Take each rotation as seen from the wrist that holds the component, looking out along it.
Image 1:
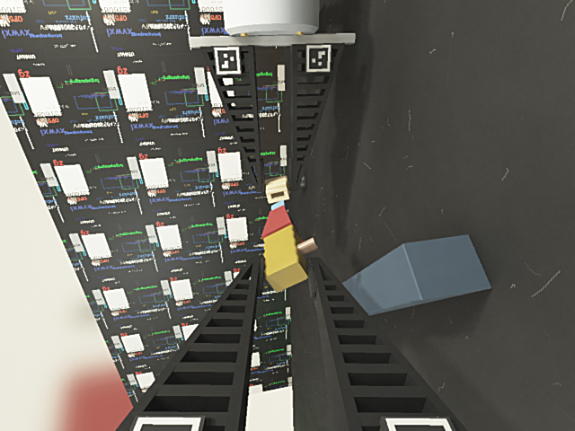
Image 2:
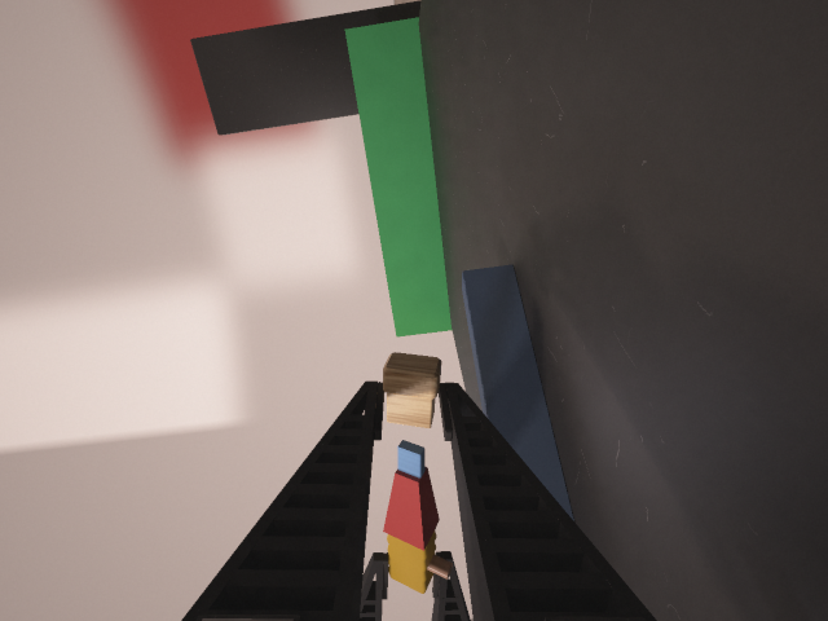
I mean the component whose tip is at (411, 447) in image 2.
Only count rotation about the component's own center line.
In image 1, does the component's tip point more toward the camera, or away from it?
away
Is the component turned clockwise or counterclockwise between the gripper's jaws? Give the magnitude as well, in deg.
counterclockwise, 30.0 deg
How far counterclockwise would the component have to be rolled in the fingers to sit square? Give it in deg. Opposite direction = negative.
-30.0
